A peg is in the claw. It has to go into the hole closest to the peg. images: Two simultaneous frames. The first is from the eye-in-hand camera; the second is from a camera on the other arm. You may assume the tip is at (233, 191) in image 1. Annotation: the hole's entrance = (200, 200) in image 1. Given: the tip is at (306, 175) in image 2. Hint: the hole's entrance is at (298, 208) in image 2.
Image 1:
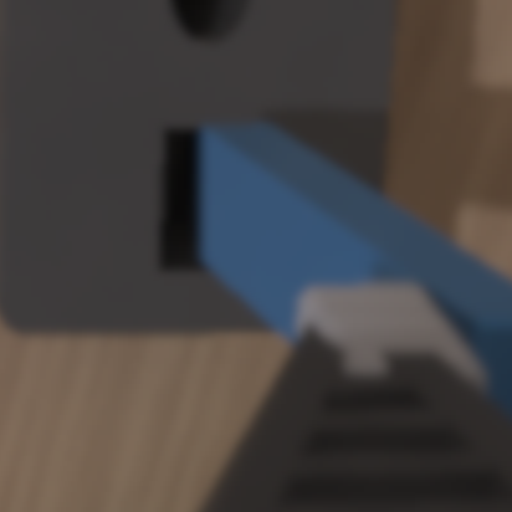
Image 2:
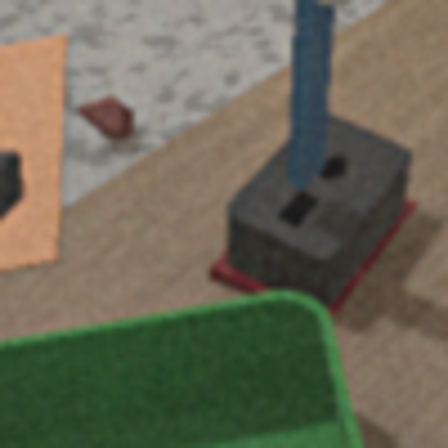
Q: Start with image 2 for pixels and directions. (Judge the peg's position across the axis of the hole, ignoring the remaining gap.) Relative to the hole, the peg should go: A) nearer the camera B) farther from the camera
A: A
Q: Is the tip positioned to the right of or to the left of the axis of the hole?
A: Right
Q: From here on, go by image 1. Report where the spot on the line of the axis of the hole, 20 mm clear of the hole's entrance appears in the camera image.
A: (251, 243)
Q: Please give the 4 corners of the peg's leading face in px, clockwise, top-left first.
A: (207, 131), (261, 128), (259, 250), (206, 252)
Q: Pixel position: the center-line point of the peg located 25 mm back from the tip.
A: (303, 245)
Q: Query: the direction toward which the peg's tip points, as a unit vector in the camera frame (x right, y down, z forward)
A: [-0.11, -0.31, 0.94]
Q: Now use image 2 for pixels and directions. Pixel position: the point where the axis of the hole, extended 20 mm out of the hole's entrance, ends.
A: (301, 160)
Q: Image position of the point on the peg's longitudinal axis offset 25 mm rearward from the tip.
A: (309, 111)
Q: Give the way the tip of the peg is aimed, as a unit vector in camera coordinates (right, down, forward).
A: [-0.09, 0.75, 0.65]
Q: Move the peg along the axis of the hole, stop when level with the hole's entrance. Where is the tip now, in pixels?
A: (304, 202)
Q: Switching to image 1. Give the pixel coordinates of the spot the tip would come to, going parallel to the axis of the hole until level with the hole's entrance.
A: (204, 168)
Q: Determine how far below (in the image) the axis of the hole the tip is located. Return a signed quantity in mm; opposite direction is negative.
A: -3.0
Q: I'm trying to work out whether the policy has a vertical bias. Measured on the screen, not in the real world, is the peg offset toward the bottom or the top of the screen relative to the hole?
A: Top
